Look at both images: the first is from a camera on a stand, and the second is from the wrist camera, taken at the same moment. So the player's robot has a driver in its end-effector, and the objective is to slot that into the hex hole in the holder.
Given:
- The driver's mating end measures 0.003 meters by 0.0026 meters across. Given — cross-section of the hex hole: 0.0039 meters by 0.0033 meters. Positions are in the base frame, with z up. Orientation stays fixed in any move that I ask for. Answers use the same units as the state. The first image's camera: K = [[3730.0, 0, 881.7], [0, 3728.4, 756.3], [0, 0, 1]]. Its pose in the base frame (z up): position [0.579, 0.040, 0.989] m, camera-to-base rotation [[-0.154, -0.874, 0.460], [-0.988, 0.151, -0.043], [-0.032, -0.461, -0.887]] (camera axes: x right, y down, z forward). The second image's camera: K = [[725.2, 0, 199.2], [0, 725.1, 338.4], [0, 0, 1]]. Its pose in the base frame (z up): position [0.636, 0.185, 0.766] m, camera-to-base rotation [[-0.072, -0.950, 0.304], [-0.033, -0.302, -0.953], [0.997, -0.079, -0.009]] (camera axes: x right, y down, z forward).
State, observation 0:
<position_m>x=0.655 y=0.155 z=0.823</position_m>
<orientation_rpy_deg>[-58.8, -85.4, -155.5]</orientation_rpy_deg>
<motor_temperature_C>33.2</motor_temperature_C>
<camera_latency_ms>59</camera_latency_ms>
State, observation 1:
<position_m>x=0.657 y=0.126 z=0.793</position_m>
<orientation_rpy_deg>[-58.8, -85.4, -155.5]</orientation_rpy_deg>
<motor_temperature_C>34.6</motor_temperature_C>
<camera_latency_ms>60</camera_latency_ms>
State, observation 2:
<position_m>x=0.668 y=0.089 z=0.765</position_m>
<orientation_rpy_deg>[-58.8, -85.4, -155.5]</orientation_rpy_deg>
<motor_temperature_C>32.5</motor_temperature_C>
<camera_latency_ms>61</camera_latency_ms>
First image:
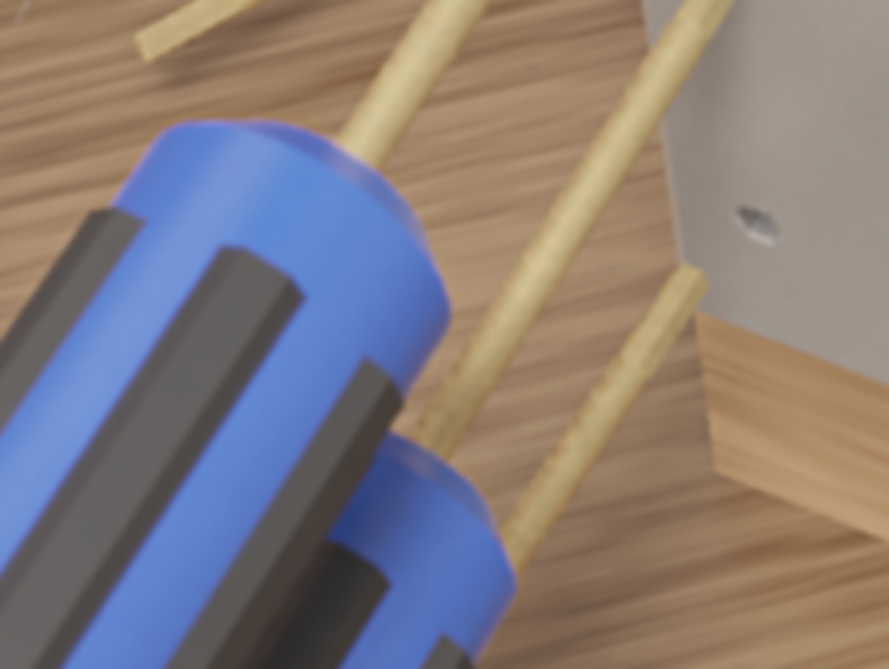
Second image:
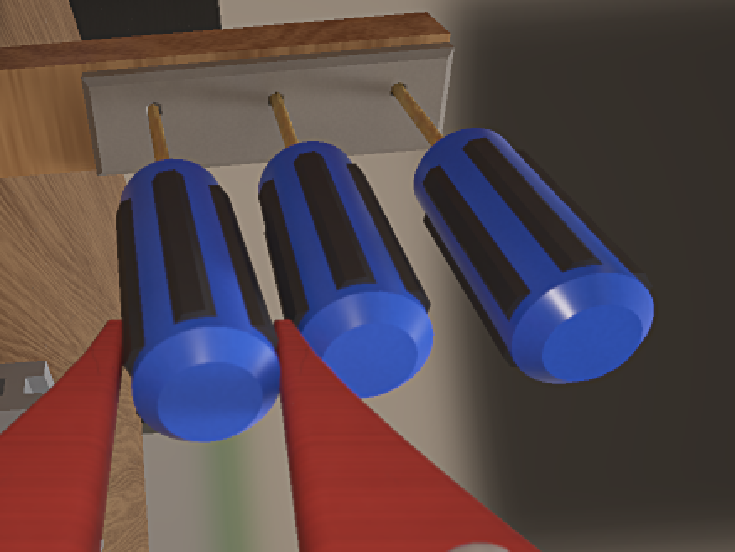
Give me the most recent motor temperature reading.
32.5 C

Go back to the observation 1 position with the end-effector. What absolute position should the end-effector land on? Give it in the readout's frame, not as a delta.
x=0.657 y=0.126 z=0.793

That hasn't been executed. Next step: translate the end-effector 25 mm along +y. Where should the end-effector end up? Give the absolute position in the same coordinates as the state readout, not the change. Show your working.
Now at x=0.668 y=0.089 z=0.765
Move by x=0.000 y=0.025 z=0.000
x: 0.668 + 0.000 = 0.668
y: 0.089 + 0.025 = 0.114
z: 0.765 + 0.000 = 0.765
Final answer: x=0.668 y=0.114 z=0.765

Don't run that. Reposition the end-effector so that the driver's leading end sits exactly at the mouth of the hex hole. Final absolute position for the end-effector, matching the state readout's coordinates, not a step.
x=0.672 y=0.084 z=0.765
